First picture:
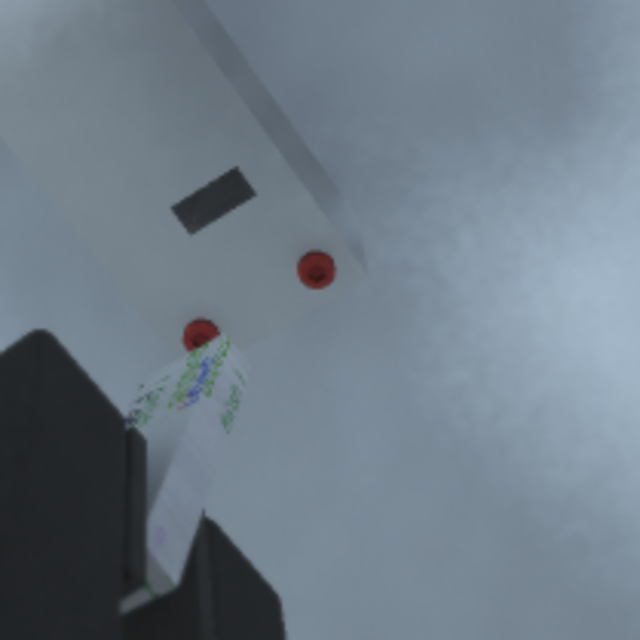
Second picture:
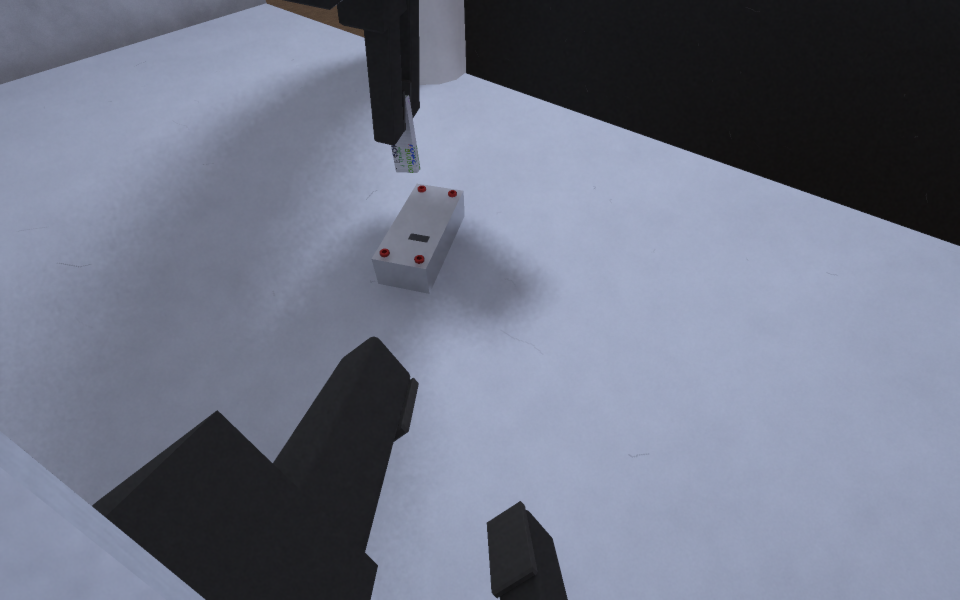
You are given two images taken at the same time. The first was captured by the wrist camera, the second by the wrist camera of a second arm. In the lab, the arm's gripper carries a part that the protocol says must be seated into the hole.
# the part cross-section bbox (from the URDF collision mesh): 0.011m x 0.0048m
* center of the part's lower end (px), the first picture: x=196, y=374
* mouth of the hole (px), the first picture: x=213, y=201
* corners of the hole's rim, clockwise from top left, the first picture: x=169, y=207, x=236, y=166, x=257, y=194, x=190, y=235
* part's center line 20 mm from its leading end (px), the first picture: x=149, y=483
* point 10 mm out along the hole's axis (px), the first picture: x=210, y=232
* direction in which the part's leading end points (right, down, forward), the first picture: [0.22, -0.25, 0.94]
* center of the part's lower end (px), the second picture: x=408, y=170
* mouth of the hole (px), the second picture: x=419, y=237
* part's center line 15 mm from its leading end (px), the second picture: x=403, y=140
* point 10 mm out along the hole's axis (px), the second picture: x=416, y=224
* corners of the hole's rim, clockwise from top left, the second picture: x=411, y=233, x=430, y=236, x=427, y=242, x=407, y=239
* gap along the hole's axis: 43.6 mm
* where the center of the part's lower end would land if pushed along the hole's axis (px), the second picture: x=418, y=237
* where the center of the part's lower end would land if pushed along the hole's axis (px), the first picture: x=211, y=201
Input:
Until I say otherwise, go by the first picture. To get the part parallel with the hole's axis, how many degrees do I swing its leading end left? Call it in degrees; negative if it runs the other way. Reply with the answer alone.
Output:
10
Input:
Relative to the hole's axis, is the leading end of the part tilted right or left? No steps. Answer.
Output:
right
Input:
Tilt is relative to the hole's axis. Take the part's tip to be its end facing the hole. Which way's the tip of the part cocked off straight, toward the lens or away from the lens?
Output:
Away
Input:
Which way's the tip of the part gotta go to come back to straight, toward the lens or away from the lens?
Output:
Toward
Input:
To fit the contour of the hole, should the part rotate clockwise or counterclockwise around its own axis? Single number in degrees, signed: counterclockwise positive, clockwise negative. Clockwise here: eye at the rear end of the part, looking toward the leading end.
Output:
-2
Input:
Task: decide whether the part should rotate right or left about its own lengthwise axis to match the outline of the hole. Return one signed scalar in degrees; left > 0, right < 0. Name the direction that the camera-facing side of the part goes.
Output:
-2
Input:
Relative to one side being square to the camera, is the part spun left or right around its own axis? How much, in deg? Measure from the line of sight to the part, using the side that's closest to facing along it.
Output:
right, 33°
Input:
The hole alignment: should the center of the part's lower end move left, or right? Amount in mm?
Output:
right, 0.2 mm
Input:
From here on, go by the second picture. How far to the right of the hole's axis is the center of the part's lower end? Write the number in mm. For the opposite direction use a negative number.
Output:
-0.1
